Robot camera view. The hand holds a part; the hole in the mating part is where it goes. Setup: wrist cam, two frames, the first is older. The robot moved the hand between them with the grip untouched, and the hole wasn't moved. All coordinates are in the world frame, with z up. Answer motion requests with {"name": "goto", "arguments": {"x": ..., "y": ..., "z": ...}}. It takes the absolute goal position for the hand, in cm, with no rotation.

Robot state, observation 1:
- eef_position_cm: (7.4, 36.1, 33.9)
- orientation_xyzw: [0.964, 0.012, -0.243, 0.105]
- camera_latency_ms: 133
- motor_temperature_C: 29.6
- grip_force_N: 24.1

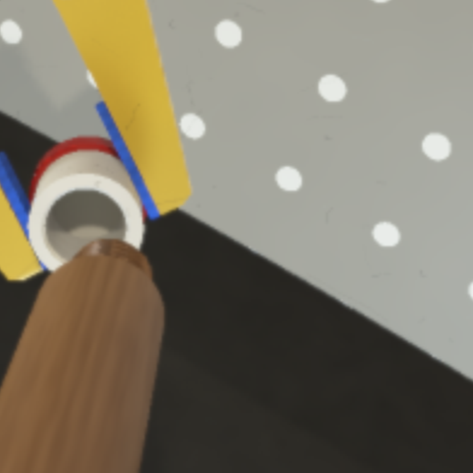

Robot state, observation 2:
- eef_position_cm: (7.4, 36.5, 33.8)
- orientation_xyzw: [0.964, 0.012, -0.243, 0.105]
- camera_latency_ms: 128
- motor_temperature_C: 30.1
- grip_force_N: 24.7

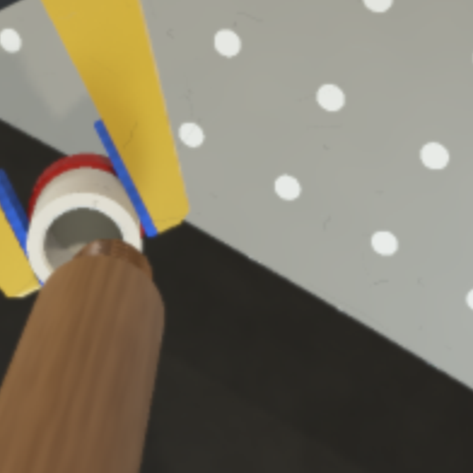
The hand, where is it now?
(7.4, 36.5, 33.8)
